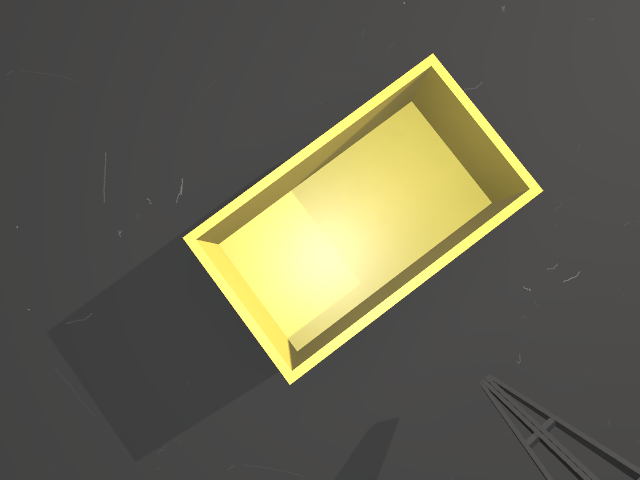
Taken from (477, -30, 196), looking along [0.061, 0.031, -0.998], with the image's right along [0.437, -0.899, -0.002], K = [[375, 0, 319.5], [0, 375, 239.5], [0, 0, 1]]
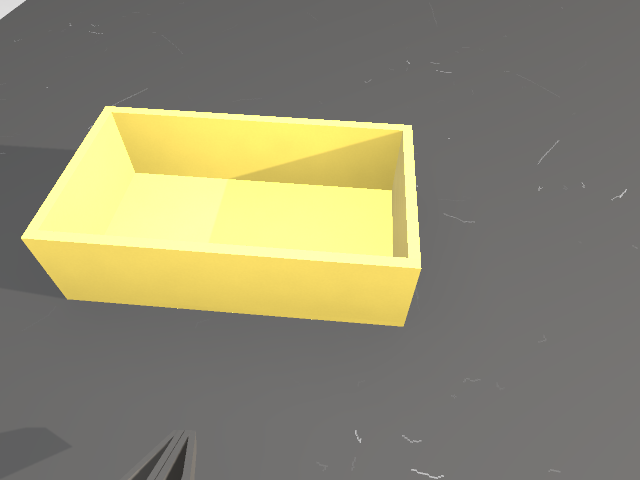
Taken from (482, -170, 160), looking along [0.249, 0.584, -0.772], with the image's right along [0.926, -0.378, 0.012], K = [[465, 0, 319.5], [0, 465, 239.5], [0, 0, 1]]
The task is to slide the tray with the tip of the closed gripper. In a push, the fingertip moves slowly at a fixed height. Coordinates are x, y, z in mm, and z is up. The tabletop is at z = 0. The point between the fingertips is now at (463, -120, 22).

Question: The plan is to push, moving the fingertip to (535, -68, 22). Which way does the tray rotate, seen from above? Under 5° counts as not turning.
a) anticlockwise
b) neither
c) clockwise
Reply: a

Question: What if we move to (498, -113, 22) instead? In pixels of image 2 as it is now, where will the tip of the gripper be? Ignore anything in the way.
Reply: (293, 374)
